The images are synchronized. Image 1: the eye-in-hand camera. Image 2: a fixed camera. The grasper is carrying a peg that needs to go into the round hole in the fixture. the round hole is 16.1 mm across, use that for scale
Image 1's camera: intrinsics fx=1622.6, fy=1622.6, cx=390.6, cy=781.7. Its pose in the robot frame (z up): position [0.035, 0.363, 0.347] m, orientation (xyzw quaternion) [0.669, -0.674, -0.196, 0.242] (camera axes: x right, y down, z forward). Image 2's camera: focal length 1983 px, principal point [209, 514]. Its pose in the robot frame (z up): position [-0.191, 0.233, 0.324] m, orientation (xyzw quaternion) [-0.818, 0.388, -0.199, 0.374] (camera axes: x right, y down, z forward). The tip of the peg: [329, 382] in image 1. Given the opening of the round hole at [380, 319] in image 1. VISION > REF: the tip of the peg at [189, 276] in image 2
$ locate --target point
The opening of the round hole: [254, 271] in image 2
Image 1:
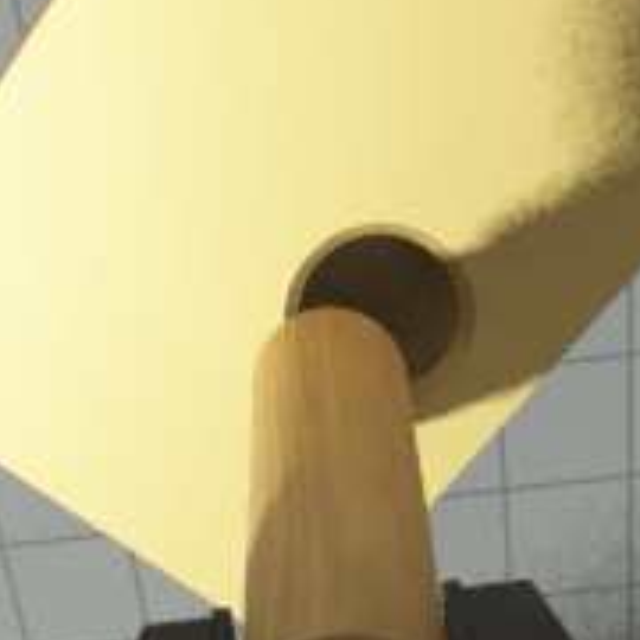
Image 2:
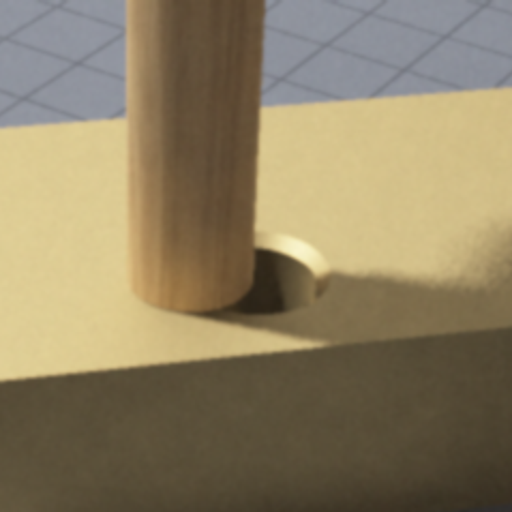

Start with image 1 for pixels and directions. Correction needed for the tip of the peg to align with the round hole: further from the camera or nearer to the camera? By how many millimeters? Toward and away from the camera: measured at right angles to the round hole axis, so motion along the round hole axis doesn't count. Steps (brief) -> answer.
Image 1: tip at [329, 382], round hole at [380, 319]
Image 2: tip at [189, 276], round hole at [254, 271]
Let g be the gap along the axis, d the offset away from image 1's camera, and s the offset to the right in image 1
s ≈ -5.8 mm
In image 1 it looks 5.2 mm out along the axis: 0.35 g + 0.94 d + 0.05 s = 5.2
In image 2 it looks -1.0 mm out along the axis: 0.84 g - 0.48 d - 0.26 s = -1.0
Solving: g = 0.3 mm, d = 5.7 mm
Answer: 5.7 mm nearer
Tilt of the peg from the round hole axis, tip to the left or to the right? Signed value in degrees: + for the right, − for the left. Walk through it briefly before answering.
Tip at [329, 382]
30 mm back along its center line: [337, 519]
If it were straight, that would be at [341, 518]
The difference has a component of 4.1 px to the left
At about 11.61 px/mm, that's 4.1 / 11.61 = 0.4 mm
Its tail end leans asin(0.4 / 30) = 1° that way, so its tip points to the right
Answer: 1
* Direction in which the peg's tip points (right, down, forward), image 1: [-0.05, -0.59, 0.81]
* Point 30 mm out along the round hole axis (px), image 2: [267, 48]
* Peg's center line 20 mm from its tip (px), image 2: [193, 130]
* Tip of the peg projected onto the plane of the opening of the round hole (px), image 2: [189, 278]
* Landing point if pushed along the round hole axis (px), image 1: [329, 381]
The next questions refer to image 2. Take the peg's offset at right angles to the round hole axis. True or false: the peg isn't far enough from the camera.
True
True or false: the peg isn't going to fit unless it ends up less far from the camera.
False
